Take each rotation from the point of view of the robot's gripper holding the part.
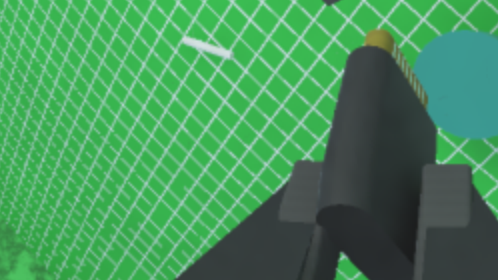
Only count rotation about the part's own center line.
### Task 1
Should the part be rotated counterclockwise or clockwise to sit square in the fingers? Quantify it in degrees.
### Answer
clockwise, 22 degrees
